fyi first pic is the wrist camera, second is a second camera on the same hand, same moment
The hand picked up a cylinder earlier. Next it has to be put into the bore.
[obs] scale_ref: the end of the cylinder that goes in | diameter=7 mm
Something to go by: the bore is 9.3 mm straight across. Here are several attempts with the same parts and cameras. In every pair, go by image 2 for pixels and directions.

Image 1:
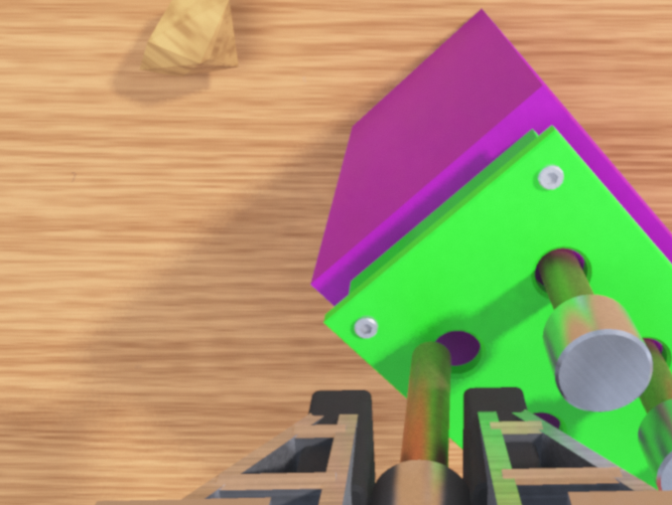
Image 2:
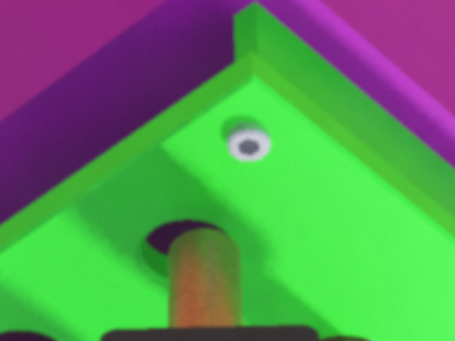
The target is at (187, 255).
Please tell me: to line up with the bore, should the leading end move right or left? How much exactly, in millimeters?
Left, 1.7 mm

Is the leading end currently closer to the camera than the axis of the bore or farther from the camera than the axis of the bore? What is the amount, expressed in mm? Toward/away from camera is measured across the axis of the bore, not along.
Closer, 4.8 mm

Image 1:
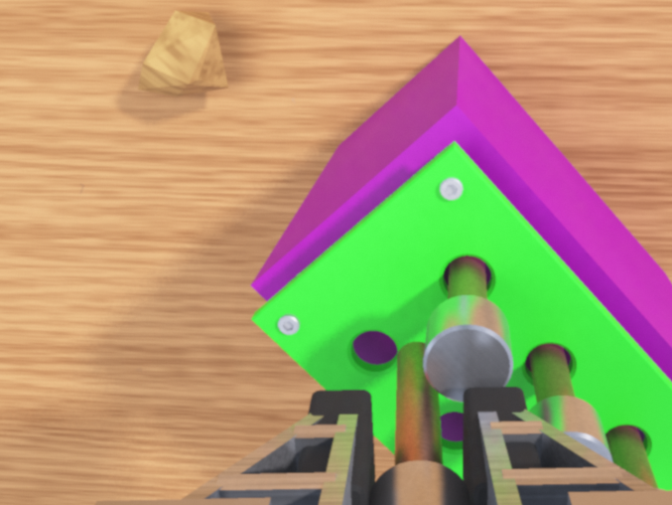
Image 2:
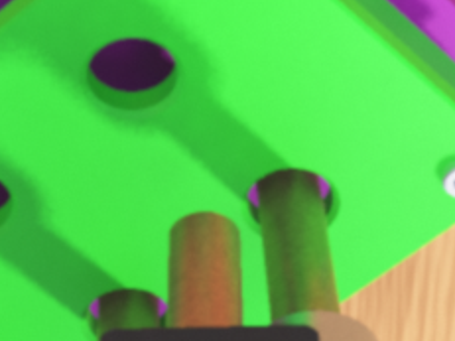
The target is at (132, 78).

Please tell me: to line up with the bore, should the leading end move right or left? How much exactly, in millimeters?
Left, 6.6 mm

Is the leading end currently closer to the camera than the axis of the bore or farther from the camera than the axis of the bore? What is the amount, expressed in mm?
Farther, 9.1 mm

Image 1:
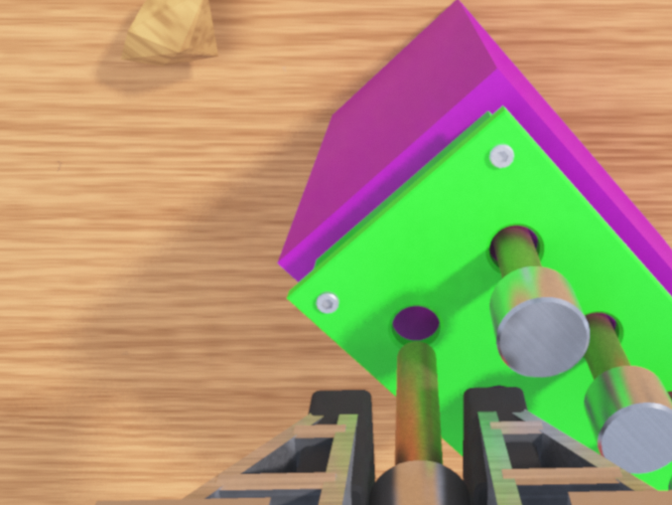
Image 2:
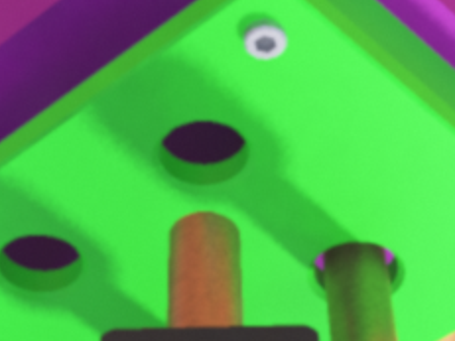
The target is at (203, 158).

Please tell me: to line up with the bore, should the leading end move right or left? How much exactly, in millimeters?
0.0 mm

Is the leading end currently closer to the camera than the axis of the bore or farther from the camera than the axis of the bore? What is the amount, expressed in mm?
0.0 mm

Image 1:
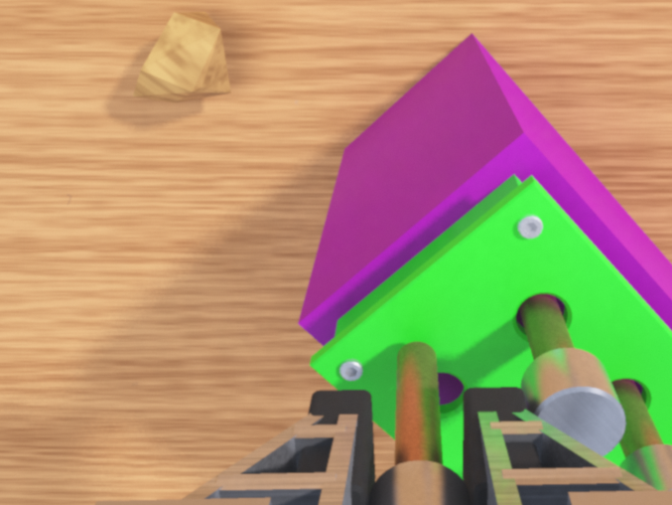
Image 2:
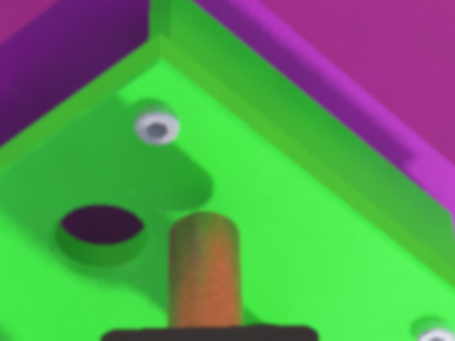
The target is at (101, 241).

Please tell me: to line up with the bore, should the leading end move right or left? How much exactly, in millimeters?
Left, 10.1 mm

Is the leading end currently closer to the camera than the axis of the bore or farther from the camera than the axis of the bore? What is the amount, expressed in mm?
Closer, 5.0 mm

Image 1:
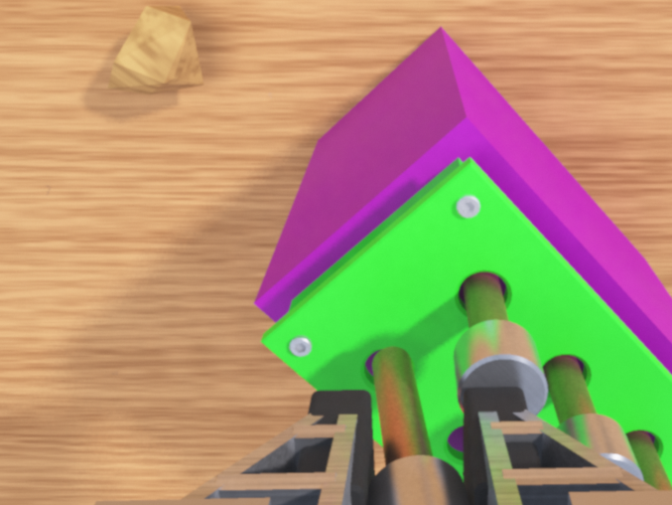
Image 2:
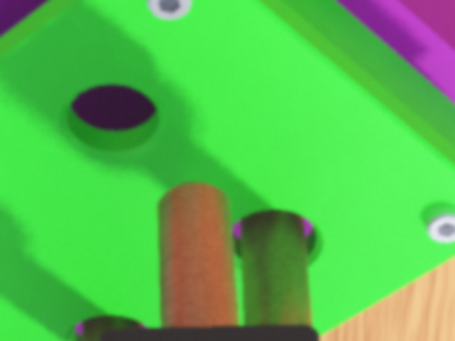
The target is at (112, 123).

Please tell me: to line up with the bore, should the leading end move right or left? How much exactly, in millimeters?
Left, 8.1 mm

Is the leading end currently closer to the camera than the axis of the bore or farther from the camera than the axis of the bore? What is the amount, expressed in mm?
Farther, 0.5 mm

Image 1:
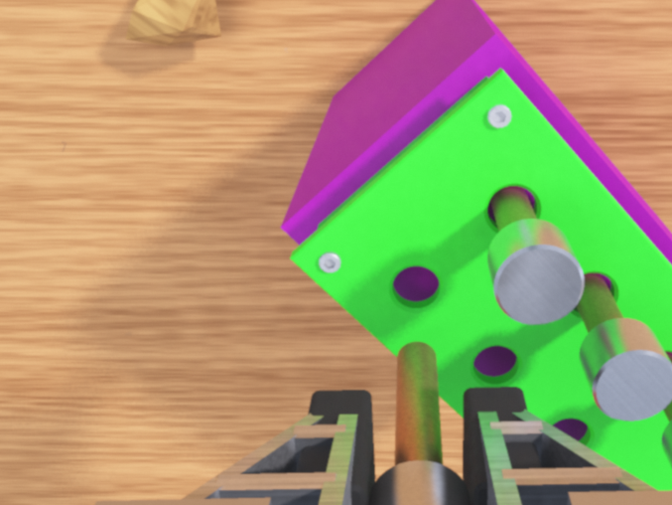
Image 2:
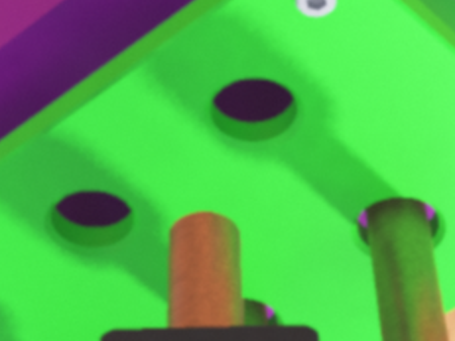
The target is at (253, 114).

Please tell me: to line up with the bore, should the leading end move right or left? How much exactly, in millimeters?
Right, 5.3 mm

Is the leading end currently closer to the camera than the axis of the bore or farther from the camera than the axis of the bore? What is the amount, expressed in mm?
Closer, 0.2 mm
